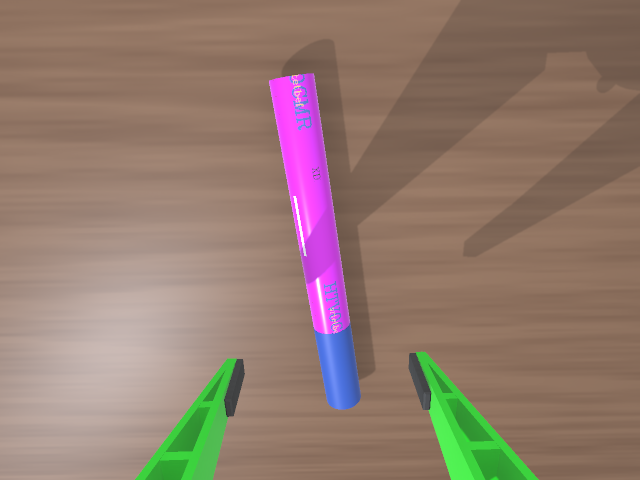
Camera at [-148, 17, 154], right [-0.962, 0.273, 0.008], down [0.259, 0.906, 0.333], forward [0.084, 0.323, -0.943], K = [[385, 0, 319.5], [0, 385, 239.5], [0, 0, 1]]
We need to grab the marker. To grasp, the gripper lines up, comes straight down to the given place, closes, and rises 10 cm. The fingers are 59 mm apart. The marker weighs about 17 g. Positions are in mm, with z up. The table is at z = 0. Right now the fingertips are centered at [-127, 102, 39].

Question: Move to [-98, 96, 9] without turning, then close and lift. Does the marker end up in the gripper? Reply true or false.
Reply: false
